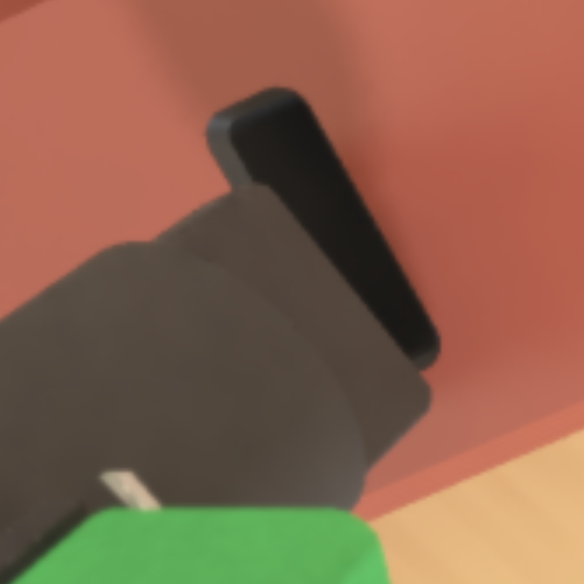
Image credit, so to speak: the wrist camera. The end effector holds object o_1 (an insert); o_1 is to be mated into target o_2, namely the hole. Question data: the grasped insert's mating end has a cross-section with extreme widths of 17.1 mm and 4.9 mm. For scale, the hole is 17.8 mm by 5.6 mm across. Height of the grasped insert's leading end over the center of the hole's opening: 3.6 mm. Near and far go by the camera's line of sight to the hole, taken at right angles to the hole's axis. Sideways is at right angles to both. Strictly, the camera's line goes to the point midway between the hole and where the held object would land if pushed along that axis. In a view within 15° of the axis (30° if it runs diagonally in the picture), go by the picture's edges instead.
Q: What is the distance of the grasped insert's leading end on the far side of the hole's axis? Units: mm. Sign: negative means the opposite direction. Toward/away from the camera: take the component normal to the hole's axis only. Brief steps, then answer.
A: Tip at (321, 305), hole at (324, 241)
Gap along the axis ≈ 3.6 mm
Pushed straight in, it lands at (360, 284)
Its miss has a component of 7.0 px to the near side
Scale that way ≈ 15.05 px/mm
Offset = 7.0 / 15.05 = 0.5 mm
Final answer: -0.5

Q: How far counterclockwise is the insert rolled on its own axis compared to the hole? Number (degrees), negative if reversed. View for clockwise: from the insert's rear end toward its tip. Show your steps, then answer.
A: Across its tip, its midline runs from (232, 196) to (407, 411)
Matched to the hole, that would run from (237, 193) to (402, 413)
So it's rolled about 3° counterclockwise
Final answer: 3

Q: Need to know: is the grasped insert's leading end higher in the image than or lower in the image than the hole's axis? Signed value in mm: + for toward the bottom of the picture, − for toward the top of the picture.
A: 3.4

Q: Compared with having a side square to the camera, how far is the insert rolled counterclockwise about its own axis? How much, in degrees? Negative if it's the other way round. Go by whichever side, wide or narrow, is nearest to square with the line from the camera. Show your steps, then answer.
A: Across its tip, its midline runs from (232, 196) to (407, 411)
Square to the camera, that would run from (212, 210) to (427, 398)
So it's rolled about 12° clockwise
Final answer: -12
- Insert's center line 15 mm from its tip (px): (152, 449)
